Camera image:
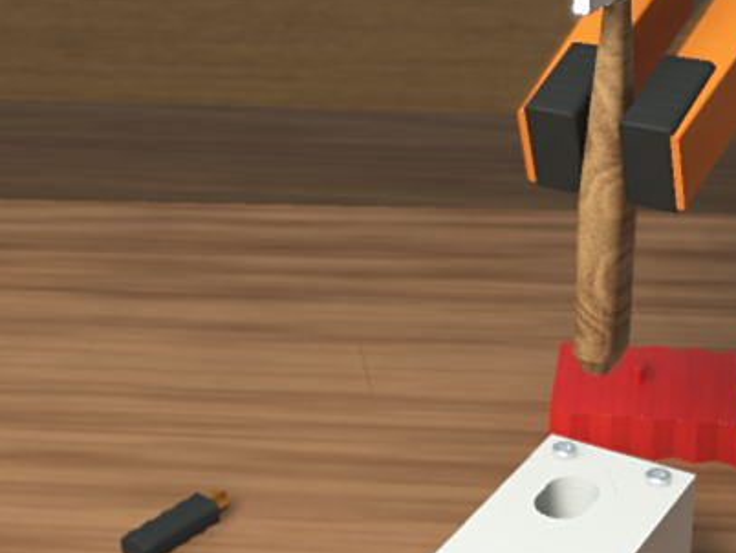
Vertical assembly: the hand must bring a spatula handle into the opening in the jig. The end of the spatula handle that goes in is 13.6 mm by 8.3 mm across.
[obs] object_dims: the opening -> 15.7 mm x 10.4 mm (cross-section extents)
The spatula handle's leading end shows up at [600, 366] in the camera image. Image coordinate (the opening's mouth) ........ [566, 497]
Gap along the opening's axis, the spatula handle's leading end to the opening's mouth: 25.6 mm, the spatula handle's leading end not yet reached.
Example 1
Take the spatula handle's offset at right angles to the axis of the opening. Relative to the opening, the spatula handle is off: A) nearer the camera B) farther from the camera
B
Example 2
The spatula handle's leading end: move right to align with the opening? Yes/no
no
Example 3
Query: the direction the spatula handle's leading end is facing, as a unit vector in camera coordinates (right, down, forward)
[0.02, 0.93, 0.36]
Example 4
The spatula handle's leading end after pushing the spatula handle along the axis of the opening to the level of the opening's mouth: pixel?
[596, 482]
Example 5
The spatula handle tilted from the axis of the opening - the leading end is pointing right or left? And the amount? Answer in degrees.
0.5° left
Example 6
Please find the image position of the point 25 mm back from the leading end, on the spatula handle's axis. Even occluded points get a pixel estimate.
[606, 243]
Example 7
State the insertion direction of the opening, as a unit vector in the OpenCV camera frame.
[0.04, 0.92, 0.38]
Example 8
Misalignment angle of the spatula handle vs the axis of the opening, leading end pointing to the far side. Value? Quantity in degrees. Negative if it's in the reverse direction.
-1.8
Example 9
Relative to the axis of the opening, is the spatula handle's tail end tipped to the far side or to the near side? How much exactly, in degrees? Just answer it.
1.8° to the far side
